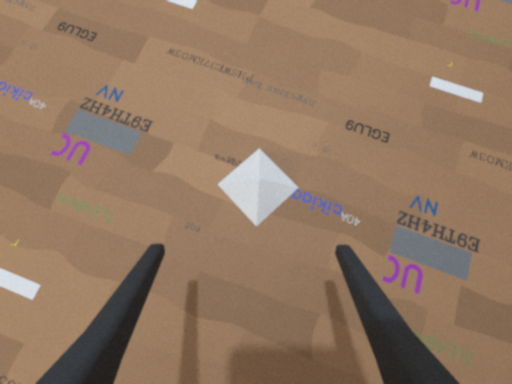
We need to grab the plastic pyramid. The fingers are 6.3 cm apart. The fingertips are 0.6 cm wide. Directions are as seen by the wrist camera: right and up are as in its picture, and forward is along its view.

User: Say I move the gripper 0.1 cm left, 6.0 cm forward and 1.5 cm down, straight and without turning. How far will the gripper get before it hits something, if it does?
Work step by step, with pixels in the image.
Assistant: Path of the gripper's tip: (250, 249) to (250, 253)
Height above the table: 5.0 cm to -1.1 cm
After 4.9 cm, a finger hits the table at (188, 255).
Answer: About 4.9 cm

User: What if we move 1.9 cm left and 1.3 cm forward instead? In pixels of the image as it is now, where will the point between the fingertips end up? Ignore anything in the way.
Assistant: (204, 242)

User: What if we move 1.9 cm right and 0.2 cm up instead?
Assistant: (300, 243)

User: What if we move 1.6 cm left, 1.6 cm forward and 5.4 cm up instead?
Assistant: (213, 116)

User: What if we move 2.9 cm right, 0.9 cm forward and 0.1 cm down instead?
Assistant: (323, 247)

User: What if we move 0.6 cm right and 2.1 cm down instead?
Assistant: (266, 305)

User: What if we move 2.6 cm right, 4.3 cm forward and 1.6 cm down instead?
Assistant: (300, 261)
